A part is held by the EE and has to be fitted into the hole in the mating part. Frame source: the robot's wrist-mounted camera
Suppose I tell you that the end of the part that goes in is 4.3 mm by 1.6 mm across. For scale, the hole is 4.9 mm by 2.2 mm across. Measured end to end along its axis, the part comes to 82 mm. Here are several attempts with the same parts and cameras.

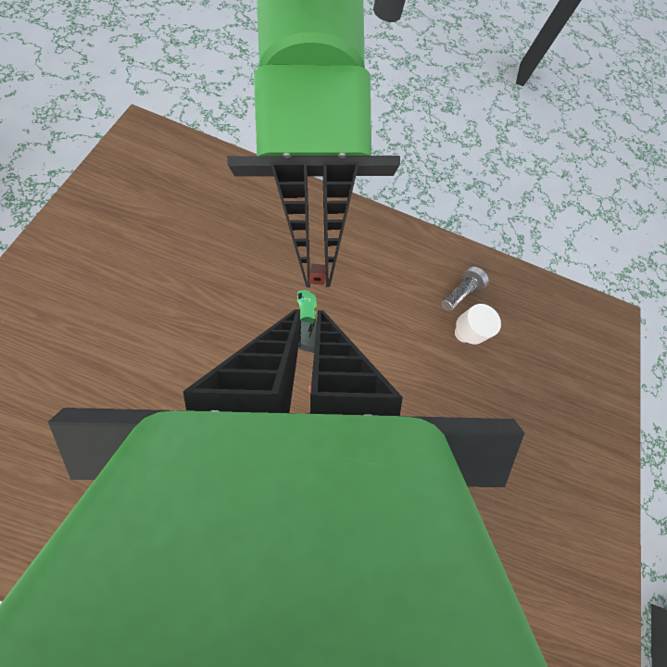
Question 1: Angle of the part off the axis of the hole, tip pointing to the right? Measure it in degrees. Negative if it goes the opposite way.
-3
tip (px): (306, 291)
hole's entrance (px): (317, 279)
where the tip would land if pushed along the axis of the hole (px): (307, 286)
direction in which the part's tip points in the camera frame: [-0.08, -0.38, 0.92]

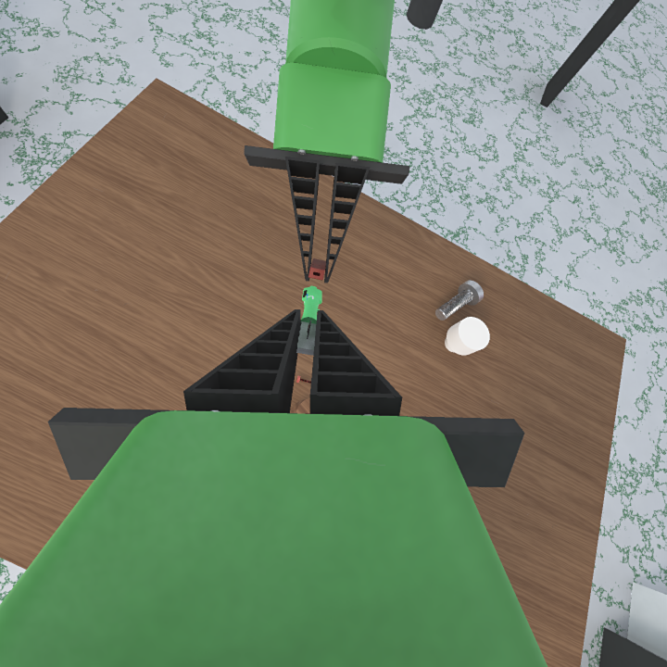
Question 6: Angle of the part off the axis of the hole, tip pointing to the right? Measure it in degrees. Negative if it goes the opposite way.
-2
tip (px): (313, 287)
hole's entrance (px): (316, 274)
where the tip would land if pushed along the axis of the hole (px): (315, 277)
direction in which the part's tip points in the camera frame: [-0.02, -0.43, 0.90]

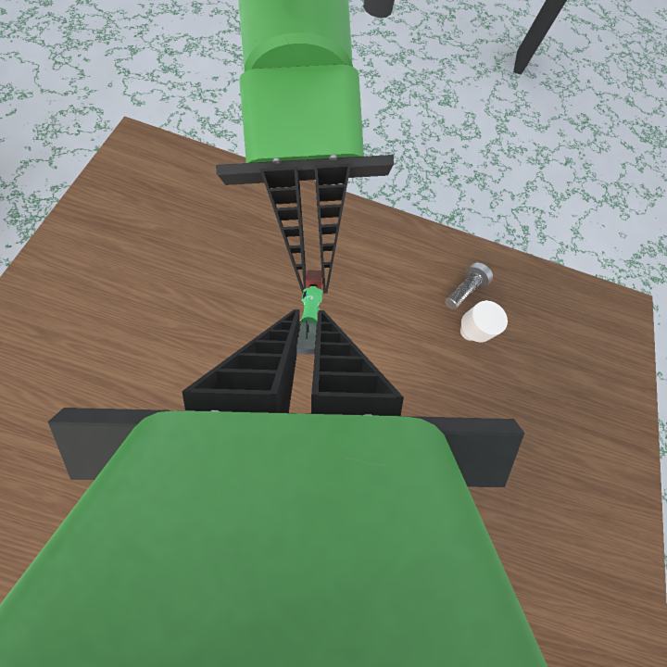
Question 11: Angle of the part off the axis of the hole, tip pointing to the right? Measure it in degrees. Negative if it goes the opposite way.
0
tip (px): (313, 287)
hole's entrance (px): (313, 286)
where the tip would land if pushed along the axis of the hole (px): (313, 286)
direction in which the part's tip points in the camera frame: [-0.02, -0.43, 0.90]

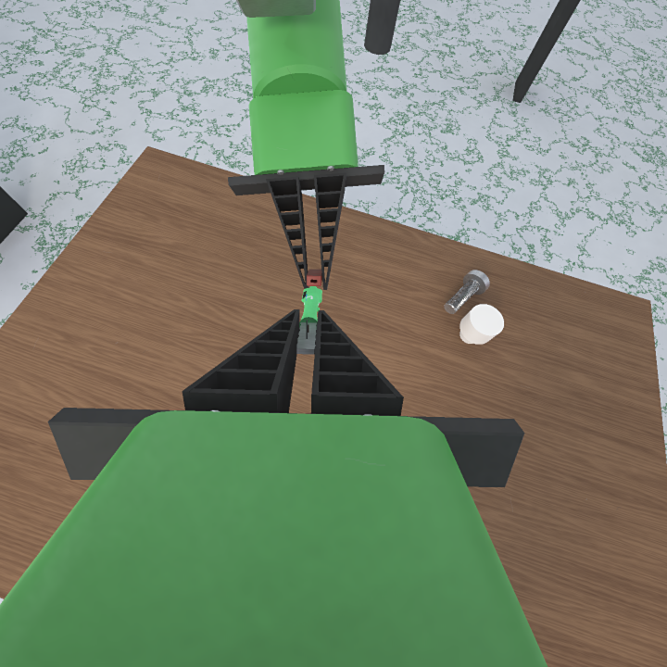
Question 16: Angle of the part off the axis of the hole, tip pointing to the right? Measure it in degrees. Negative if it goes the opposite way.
-1
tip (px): (313, 287)
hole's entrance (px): (313, 281)
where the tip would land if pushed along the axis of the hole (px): (315, 278)
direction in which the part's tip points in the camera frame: [-0.02, -0.43, 0.90]

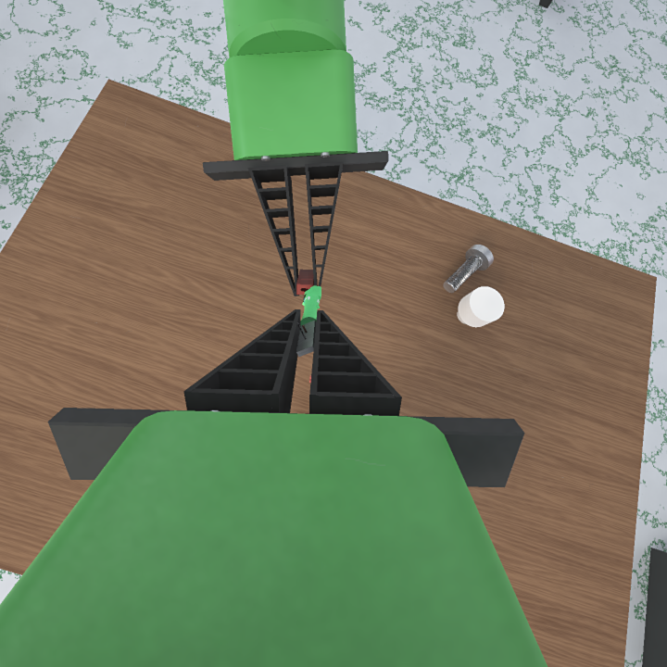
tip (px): (313, 287)
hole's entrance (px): (304, 289)
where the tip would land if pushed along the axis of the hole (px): (313, 286)
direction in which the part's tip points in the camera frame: [-0.02, -0.43, 0.90]

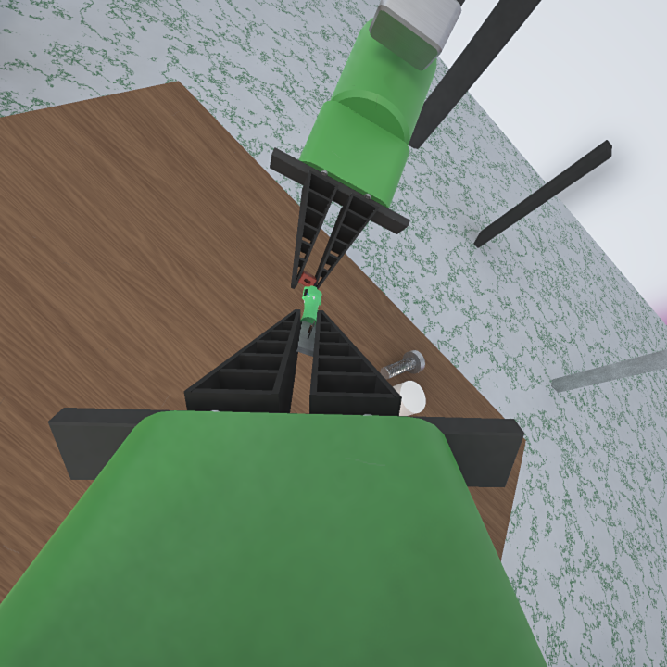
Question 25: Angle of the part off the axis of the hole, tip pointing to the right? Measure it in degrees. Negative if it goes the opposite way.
4
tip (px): (313, 287)
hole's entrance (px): (307, 281)
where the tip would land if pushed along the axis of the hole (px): (312, 283)
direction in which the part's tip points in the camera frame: [-0.02, -0.43, 0.90]

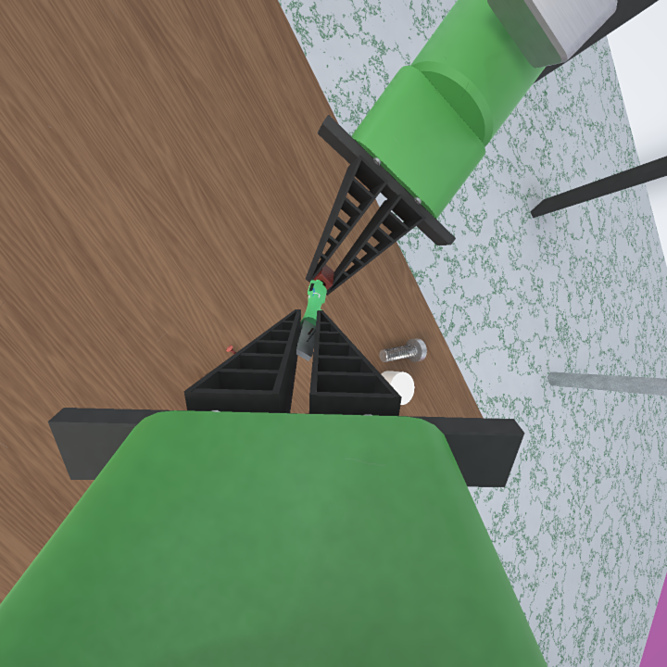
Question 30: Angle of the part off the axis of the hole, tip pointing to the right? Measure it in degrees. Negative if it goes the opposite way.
0
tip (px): (319, 281)
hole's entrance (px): (322, 283)
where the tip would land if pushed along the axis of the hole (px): (320, 280)
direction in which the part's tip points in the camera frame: [0.05, -0.48, 0.88]
